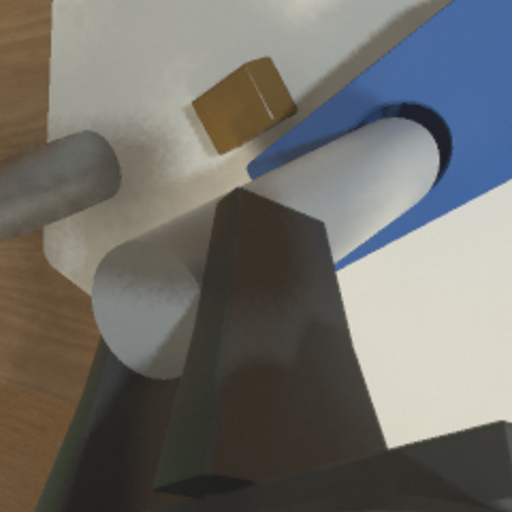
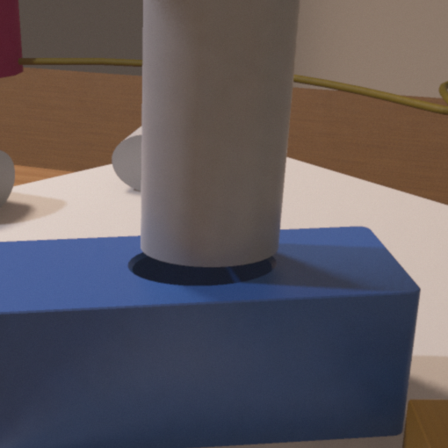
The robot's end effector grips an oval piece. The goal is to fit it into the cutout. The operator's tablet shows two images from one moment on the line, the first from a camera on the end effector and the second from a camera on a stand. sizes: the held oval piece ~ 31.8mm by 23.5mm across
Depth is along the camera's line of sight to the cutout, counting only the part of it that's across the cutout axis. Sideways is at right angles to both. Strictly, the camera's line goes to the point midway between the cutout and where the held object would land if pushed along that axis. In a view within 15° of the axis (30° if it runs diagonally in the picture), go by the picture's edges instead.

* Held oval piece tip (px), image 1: (384, 168)
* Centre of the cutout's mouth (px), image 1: (391, 155)
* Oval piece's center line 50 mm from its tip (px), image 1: (264, 240)
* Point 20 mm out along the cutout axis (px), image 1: (354, 179)
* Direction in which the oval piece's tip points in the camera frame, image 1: [0.63, -0.34, 0.70]
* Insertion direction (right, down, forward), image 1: [0.60, -0.35, 0.72]
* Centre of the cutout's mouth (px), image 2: (202, 263)
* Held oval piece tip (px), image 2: (209, 245)
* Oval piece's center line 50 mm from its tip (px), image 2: (220, 17)
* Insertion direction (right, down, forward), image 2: [0.01, 0.89, 0.45]
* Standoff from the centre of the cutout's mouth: 3 mm
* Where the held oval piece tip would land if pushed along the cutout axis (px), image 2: (209, 259)
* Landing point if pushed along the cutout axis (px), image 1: (390, 164)

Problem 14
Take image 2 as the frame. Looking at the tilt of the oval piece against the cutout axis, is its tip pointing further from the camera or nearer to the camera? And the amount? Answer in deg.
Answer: Further, 1 deg

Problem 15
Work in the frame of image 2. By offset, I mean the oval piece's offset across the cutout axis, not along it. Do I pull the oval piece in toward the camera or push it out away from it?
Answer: Pull it in toward the camera, 2 mm.

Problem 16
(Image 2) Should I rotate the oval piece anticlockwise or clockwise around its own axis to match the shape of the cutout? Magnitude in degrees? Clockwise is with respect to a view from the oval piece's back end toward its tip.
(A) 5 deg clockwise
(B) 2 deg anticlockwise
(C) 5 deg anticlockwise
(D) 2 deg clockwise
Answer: D

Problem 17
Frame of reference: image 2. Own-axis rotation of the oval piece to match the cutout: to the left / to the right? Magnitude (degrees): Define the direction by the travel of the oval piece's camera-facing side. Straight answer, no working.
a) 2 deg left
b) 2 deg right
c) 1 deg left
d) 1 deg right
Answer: a

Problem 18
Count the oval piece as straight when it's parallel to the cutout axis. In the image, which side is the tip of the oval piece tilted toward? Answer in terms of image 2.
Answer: Left

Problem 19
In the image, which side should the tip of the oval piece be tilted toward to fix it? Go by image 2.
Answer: Right

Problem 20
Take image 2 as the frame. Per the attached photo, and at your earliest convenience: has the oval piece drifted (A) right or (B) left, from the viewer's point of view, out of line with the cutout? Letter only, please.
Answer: A
